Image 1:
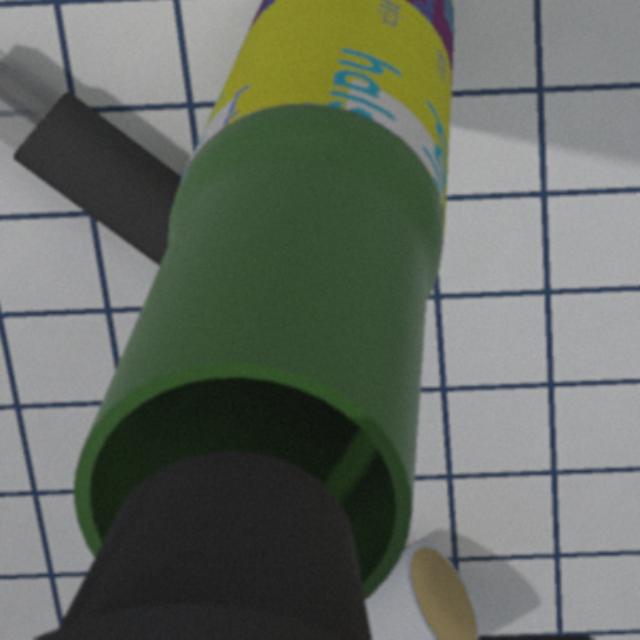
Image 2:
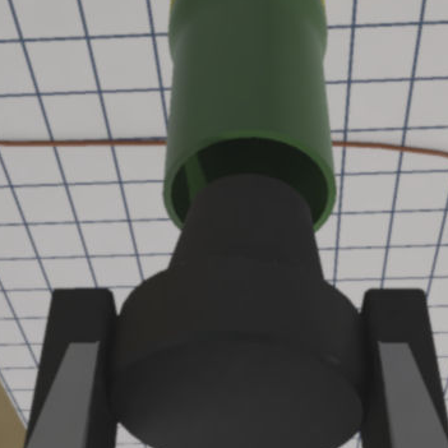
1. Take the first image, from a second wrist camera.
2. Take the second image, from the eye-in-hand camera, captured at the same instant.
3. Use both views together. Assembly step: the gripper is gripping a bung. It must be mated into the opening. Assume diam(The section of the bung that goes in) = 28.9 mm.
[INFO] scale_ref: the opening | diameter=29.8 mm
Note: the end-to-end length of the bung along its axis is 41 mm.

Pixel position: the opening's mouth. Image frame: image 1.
(243, 505)

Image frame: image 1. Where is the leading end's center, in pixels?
(232, 550)

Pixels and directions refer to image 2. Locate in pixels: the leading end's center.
(249, 219)

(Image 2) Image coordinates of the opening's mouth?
(249, 197)

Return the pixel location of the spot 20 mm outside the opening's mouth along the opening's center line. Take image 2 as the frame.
(250, 280)

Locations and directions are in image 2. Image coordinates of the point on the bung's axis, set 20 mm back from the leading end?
(243, 305)

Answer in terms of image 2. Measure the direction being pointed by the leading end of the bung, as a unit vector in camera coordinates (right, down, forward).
[0.06, -0.79, 0.61]

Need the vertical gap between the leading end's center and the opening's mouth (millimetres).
5.7

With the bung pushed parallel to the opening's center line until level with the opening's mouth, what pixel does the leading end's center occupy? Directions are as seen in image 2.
(249, 197)

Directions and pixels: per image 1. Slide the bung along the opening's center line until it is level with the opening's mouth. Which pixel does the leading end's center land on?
(243, 507)

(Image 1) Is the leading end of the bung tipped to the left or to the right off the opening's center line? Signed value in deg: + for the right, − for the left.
-3.5
